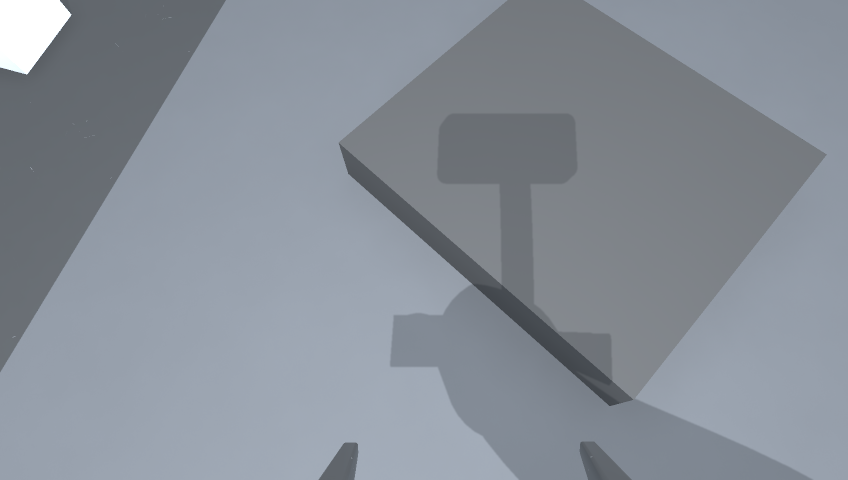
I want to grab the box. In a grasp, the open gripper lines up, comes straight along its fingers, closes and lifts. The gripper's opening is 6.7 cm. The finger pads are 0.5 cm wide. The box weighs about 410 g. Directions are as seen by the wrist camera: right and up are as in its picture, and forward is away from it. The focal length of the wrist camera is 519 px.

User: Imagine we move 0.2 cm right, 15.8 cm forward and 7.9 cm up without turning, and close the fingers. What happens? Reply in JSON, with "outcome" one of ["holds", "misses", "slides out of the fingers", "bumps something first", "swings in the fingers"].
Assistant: {"outcome": "bumps something first"}

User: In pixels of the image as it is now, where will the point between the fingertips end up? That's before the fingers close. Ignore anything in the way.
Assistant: [449, 213]

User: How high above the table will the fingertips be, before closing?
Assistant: 2.5 cm

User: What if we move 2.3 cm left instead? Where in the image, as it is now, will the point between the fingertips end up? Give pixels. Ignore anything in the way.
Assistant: [391, 447]

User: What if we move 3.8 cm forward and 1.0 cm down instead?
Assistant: [460, 433]

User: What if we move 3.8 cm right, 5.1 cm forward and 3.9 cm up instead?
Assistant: [552, 298]

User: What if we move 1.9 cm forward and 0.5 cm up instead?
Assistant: [463, 409]

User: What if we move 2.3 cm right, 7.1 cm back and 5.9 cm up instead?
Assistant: [643, 264]

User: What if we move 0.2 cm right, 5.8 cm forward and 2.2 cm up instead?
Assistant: [461, 337]

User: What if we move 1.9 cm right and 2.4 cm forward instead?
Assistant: [518, 420]
